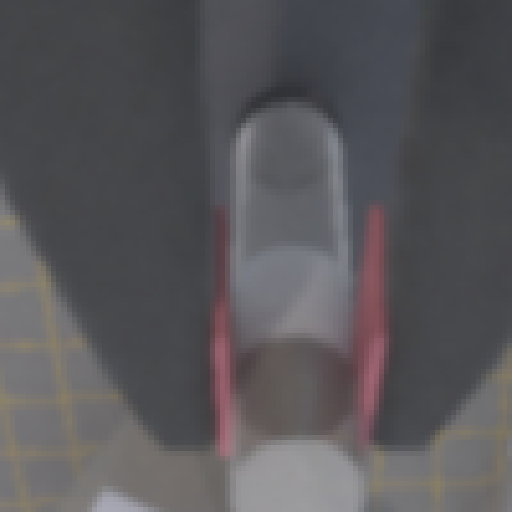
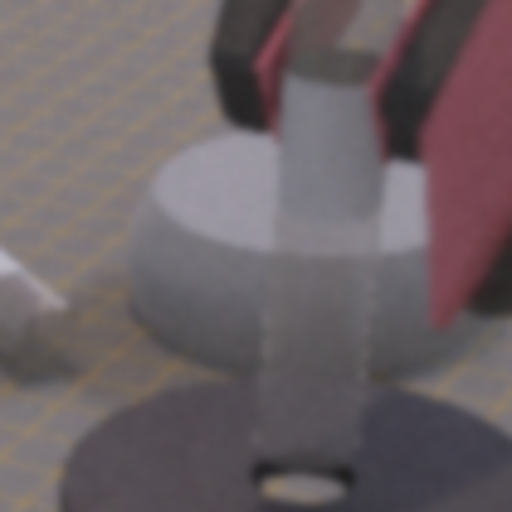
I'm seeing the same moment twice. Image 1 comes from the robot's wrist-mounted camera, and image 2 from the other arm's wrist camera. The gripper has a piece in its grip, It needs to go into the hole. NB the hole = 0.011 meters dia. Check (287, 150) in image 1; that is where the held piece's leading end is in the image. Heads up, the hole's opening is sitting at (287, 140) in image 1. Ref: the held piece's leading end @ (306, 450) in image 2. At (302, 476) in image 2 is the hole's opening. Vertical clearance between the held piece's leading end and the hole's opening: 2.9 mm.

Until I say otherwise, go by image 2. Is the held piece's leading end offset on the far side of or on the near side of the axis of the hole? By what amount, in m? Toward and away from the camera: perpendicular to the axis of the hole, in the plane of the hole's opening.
0.000 m
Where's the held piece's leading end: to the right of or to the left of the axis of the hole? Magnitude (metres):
0.000 m
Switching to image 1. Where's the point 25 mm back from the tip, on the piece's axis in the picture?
(291, 288)
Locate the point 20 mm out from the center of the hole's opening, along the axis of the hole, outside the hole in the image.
(290, 244)
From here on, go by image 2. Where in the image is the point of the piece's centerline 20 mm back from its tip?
(322, 270)
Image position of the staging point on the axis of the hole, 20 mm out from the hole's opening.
(318, 299)
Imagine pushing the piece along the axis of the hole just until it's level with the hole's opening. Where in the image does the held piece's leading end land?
(303, 475)
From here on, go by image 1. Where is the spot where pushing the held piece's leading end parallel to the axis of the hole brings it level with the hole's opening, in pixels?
(287, 136)
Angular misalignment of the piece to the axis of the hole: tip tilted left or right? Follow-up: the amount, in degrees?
0 degrees
